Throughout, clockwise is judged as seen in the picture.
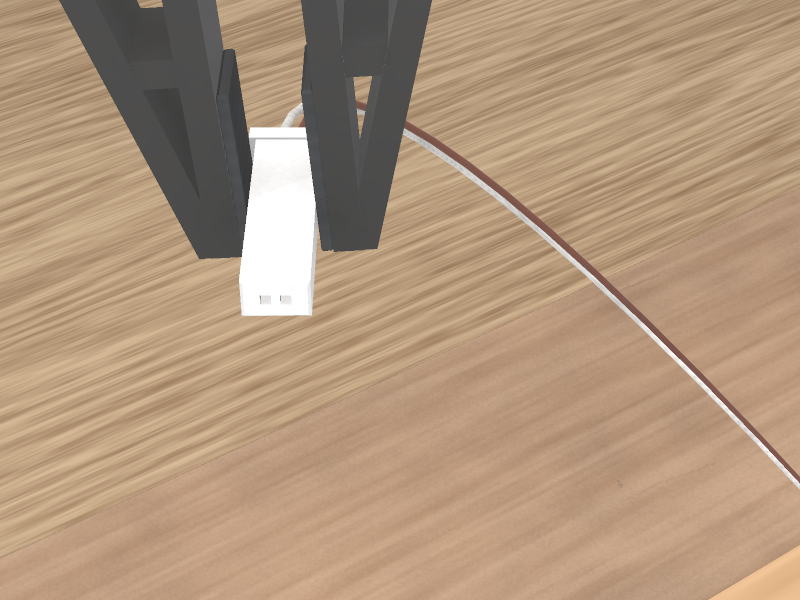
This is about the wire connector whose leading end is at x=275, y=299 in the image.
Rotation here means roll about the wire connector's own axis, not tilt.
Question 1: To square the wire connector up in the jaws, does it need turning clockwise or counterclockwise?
Counterclockwise
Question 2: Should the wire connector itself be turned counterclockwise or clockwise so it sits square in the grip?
Counterclockwise
